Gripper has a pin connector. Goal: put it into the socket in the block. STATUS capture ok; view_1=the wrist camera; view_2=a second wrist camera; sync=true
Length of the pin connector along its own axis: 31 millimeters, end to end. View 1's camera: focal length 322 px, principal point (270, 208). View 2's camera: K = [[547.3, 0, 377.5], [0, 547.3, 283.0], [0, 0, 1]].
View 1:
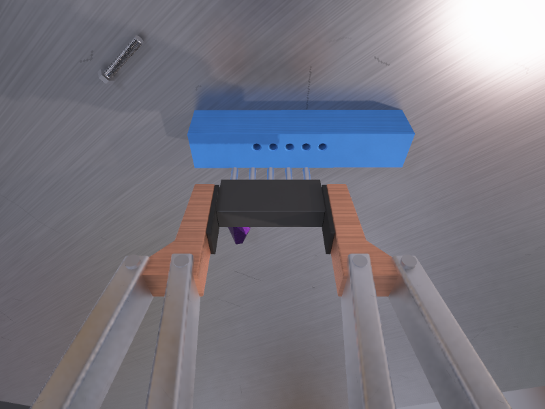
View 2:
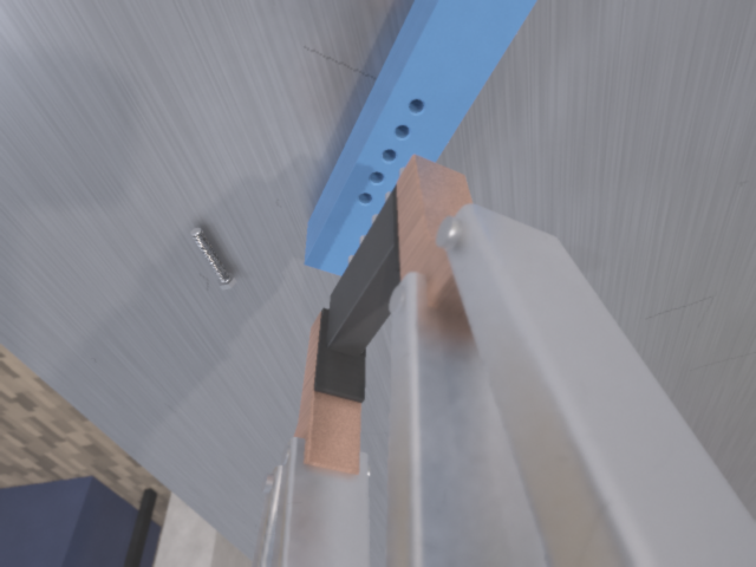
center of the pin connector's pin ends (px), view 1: (270, 170)
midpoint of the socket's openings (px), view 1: (289, 147)
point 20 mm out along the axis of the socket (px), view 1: (291, 174)
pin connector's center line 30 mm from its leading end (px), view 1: (270, 218)
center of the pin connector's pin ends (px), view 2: (377, 218)
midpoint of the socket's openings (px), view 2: (389, 156)
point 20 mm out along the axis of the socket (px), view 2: (393, 200)
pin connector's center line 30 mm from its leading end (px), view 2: (377, 301)
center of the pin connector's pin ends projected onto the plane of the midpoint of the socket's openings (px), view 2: (375, 182)
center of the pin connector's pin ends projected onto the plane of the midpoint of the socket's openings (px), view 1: (270, 147)

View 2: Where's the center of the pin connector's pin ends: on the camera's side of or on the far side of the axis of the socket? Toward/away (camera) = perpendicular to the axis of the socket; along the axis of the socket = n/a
far side

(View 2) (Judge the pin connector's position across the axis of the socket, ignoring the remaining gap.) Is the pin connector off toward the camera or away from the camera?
away from the camera

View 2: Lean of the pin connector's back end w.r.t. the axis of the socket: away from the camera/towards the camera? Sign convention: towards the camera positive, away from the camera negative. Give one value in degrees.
+1

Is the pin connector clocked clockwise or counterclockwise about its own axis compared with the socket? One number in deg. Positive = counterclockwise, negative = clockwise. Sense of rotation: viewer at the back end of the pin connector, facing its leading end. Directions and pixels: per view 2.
0

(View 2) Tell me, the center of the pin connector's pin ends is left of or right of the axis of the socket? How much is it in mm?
left, 4.4 mm

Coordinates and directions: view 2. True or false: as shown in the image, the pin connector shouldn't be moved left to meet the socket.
True

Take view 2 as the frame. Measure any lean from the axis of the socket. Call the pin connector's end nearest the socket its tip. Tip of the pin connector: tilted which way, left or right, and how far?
2° to the right

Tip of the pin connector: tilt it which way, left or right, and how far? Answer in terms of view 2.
2° to the left
